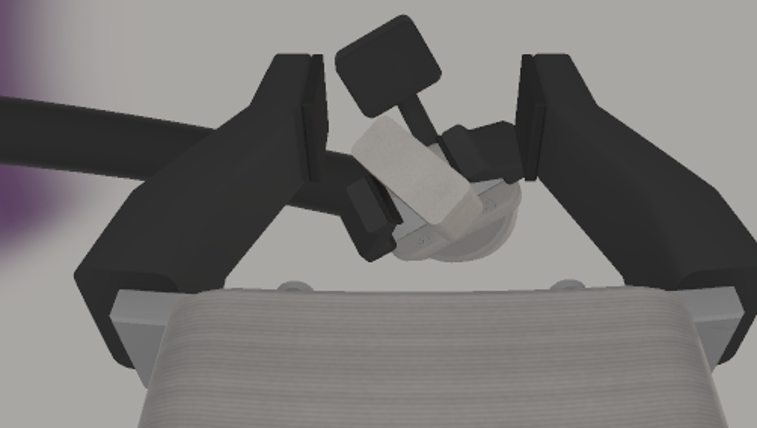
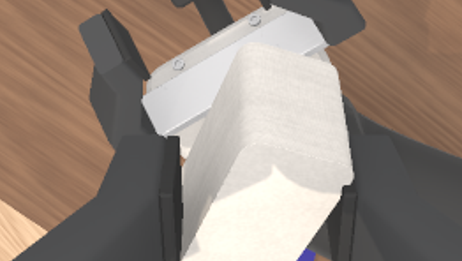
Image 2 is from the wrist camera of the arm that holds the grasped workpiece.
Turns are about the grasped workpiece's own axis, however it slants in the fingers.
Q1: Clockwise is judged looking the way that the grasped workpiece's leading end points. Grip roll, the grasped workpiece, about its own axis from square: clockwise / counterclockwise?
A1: clockwise

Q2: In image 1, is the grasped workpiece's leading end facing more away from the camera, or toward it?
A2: toward
